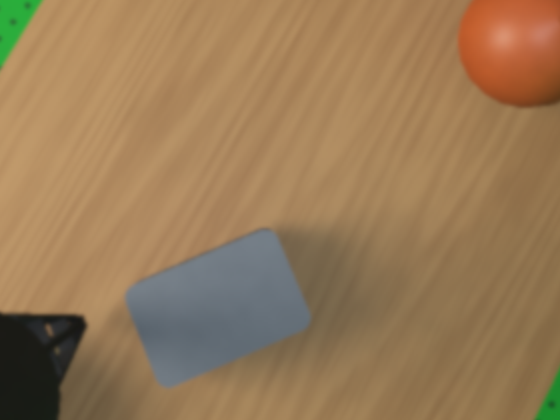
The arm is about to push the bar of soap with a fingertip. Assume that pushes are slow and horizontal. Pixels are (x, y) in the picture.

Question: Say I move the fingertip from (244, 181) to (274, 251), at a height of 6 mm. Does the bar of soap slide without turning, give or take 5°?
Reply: No
